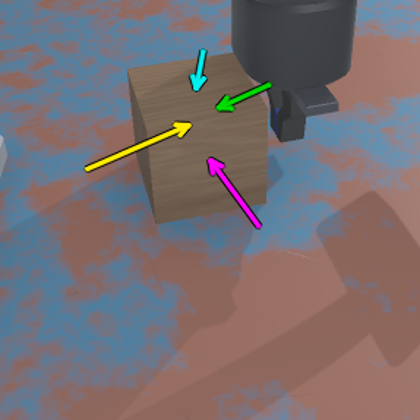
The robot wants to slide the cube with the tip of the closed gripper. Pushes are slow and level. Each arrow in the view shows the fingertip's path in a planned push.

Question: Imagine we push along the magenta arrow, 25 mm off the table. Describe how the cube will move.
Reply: It slides along with almost no turn.

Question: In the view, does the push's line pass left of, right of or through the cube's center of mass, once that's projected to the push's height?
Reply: Through it

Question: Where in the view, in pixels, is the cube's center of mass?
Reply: (196, 135)

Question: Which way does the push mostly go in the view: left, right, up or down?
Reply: up
